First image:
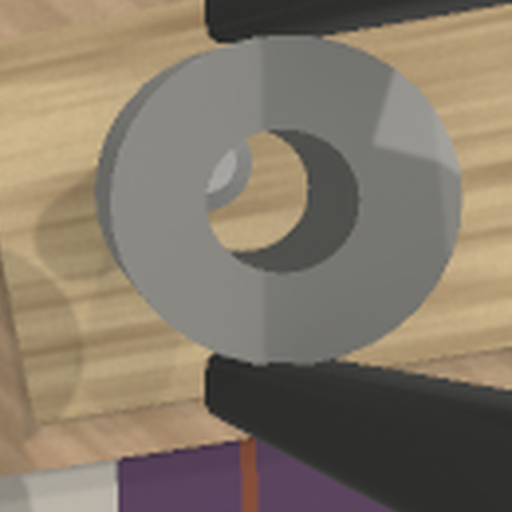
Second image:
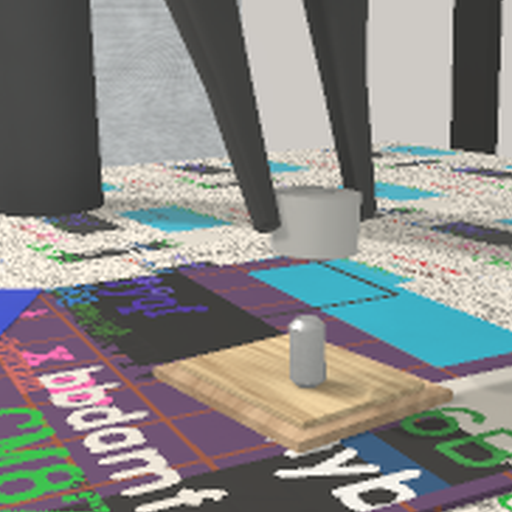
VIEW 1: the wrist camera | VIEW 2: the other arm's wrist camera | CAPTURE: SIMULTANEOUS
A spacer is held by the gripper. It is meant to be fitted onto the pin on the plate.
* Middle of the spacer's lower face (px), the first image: (242, 189)
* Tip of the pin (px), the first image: (201, 161)
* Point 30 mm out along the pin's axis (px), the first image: (256, 151)
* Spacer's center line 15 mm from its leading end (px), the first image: (275, 199)
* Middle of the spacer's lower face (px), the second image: (314, 250)
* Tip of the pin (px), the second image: (306, 318)
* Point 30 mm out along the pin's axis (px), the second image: (304, 220)
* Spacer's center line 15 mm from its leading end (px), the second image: (316, 200)
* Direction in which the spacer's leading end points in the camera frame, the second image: [-0.04, 0.96, 0.26]
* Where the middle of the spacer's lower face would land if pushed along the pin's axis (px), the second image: (315, 316)
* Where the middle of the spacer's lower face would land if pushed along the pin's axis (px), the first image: (206, 190)

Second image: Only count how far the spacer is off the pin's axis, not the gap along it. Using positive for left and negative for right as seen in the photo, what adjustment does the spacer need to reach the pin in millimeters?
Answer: +2.6 mm

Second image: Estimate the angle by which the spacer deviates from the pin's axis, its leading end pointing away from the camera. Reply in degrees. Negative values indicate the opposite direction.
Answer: -1

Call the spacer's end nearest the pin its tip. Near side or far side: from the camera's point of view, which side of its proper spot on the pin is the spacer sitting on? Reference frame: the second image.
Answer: Far side

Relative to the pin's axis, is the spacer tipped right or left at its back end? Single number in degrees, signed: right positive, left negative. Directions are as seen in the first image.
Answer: 0

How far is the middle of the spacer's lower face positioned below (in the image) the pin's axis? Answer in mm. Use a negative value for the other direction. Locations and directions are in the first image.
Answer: +3.1

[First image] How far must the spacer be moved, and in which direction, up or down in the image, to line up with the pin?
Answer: 3.1 mm up
